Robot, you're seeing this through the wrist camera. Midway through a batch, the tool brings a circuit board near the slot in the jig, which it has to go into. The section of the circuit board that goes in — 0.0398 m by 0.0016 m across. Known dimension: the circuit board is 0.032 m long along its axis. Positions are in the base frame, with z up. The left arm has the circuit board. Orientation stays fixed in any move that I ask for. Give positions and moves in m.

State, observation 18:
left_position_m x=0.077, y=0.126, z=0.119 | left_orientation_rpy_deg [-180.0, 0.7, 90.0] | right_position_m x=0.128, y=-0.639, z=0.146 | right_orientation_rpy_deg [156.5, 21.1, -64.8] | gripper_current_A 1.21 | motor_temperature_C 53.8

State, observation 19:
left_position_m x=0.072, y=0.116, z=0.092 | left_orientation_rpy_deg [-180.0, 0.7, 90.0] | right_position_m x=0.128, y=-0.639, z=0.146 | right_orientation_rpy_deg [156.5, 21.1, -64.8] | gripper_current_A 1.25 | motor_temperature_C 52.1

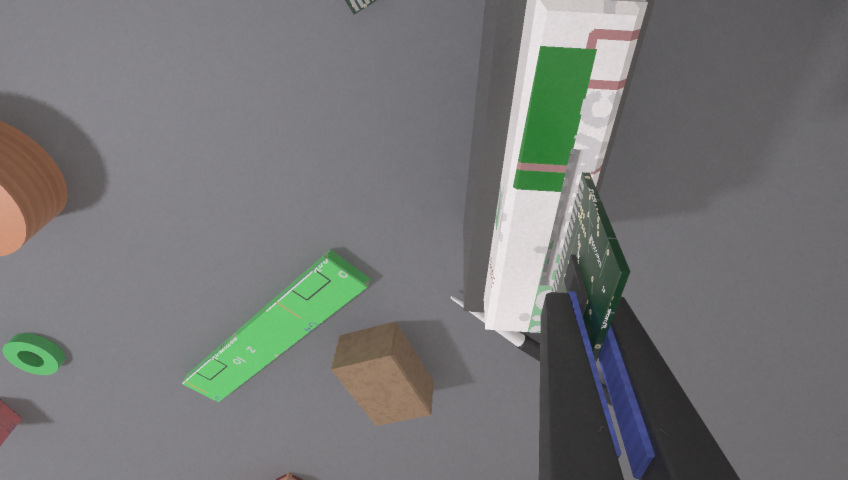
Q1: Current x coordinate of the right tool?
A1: 0.128
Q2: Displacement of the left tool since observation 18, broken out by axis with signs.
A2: x=-0.005, y=-0.010, z=-0.027
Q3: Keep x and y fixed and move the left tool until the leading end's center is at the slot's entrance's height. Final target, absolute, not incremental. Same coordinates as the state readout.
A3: x=0.072, y=0.116, z=0.083
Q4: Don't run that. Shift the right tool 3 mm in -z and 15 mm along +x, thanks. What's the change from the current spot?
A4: x=0.015, y=0.000, z=-0.003
